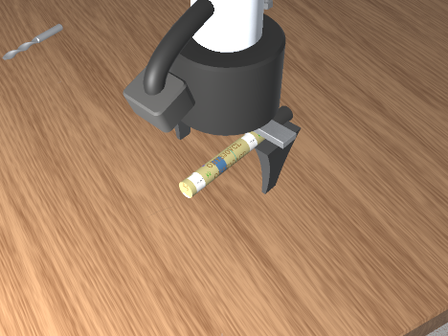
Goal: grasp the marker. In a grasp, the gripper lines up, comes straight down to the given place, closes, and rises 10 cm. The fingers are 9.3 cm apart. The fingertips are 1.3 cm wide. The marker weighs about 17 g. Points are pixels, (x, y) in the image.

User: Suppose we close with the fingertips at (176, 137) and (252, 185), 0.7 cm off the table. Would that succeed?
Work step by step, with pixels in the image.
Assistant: Way in: clear.
The fingers overlap it by 1.0 cm from their tips.
Width at the pads: 1.7 cm
Once gripped, the pads press on it head-on.
Weight: about 17 g
Center of mass: (239, 148), 2.7 cm horizontally from the middle of where it's gripped
The pads can hold that.
Answer: Yes
